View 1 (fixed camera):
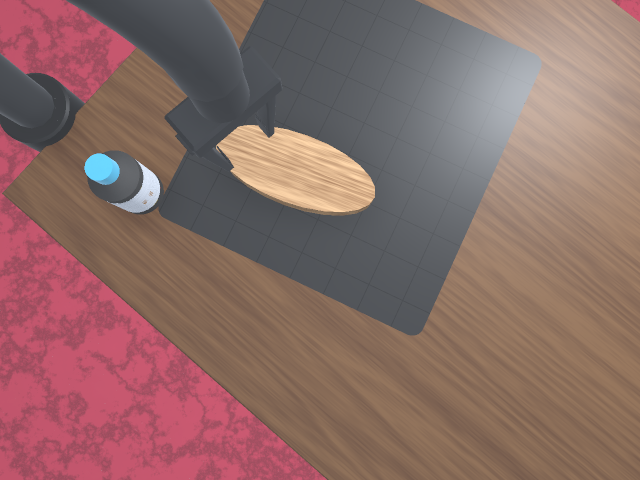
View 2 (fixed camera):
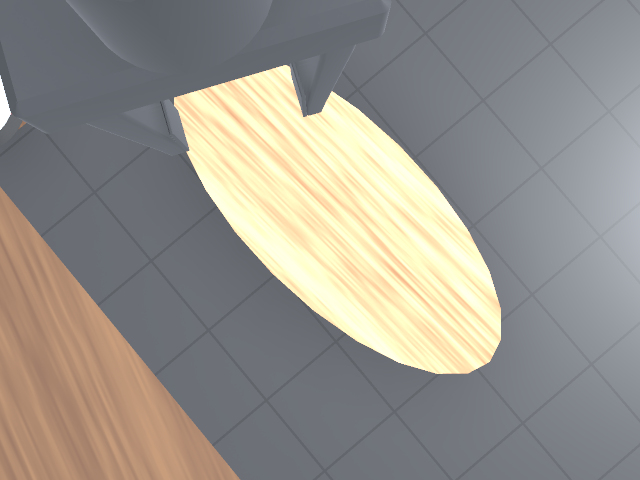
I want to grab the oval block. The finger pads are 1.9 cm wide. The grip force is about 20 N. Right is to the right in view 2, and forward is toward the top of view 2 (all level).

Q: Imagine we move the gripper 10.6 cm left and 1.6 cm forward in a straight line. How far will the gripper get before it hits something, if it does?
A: About 7.9 cm
